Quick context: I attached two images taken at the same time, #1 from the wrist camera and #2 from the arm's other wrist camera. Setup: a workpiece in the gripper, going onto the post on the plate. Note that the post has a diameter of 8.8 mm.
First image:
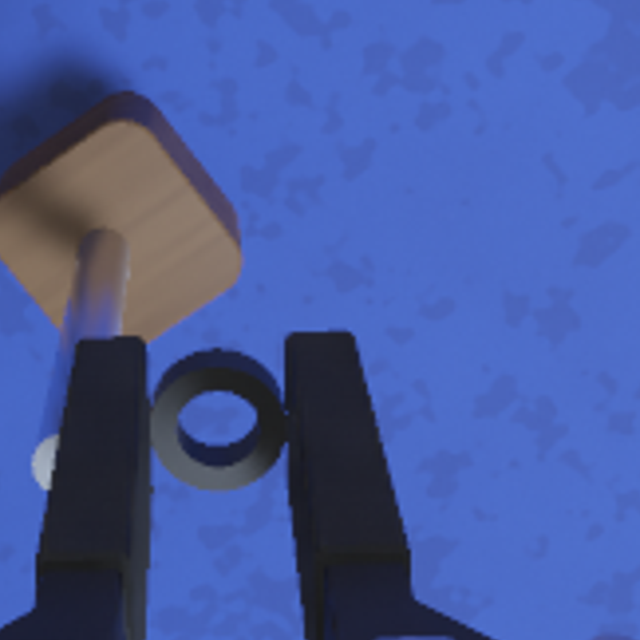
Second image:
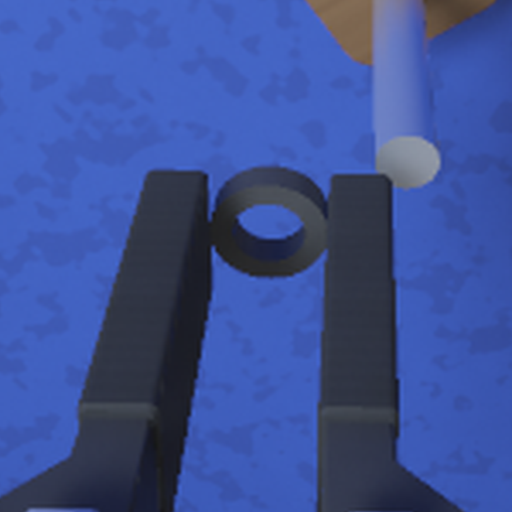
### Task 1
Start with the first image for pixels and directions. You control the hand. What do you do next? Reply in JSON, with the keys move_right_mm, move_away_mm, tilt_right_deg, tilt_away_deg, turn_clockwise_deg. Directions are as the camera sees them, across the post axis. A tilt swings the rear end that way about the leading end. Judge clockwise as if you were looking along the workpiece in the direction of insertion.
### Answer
{"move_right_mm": -17.5, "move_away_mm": 9.8, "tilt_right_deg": 0, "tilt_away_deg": 0, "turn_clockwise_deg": 0}
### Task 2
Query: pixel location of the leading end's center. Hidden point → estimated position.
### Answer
(217, 408)
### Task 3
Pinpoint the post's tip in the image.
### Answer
(68, 465)
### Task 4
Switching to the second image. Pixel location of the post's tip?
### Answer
(407, 162)
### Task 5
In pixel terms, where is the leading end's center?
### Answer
(271, 211)
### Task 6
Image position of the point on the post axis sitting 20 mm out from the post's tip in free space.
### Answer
(413, 264)
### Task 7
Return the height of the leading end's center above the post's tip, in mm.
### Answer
1.2 mm
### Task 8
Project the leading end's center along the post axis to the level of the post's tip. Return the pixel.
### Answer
(272, 205)
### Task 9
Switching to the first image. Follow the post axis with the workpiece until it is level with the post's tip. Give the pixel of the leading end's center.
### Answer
(217, 403)
